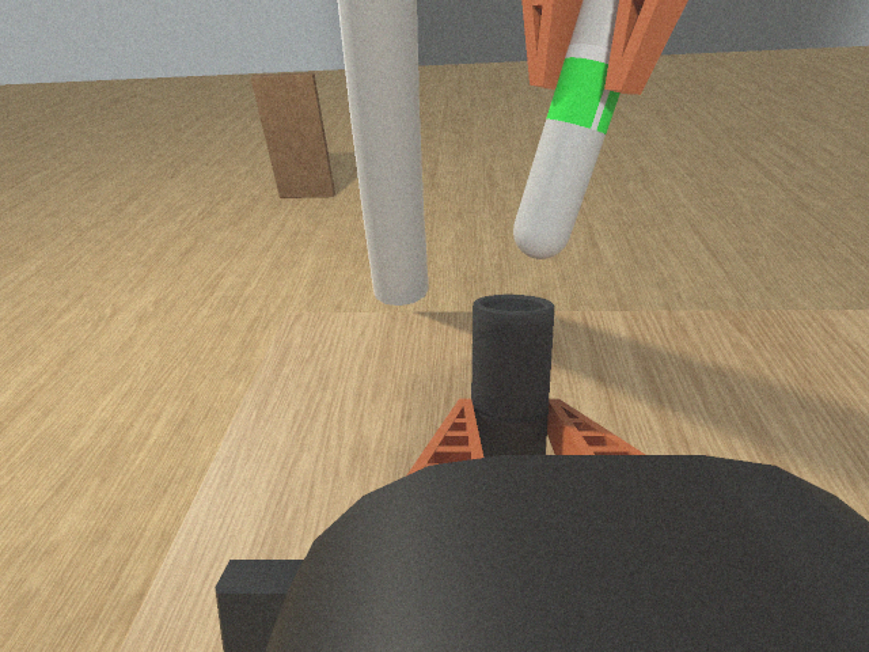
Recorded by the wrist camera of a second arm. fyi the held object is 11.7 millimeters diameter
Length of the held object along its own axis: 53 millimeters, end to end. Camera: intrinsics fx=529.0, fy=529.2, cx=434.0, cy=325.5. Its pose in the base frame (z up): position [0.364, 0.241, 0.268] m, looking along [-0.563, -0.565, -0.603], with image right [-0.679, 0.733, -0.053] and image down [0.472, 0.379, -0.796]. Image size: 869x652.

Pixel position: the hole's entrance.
(513, 302)

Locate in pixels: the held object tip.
(533, 257)

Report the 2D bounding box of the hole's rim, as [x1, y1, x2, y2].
[482, 295, 544, 310]

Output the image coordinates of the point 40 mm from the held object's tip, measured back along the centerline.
(600, 50)

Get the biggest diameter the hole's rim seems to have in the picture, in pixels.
62 px

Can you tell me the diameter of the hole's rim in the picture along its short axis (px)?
14 px

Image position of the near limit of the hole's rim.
(512, 310)

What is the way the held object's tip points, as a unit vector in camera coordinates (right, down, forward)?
[-0.25, 0.91, 0.33]

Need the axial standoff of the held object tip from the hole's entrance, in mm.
11.7 mm

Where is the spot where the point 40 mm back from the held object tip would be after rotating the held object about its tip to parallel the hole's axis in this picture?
(543, 45)

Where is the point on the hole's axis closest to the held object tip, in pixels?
(515, 251)

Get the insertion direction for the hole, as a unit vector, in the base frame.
[0.30, 0.21, -0.93]

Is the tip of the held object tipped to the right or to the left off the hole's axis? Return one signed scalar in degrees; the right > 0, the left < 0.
-15

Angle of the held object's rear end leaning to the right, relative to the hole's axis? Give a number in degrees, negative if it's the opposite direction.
15

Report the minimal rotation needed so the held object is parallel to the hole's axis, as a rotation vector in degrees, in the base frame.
[12, 7, 5]

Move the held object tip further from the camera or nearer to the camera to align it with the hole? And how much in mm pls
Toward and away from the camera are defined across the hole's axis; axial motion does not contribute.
Further, 7.9 mm

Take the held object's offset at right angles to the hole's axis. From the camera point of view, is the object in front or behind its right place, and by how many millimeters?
In front, 7.9 mm

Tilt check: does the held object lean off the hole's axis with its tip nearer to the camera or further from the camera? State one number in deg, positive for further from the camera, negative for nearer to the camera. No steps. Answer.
1

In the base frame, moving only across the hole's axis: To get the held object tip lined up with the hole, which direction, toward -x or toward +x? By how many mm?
-x, 4.0 mm

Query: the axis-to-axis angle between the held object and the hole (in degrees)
15°
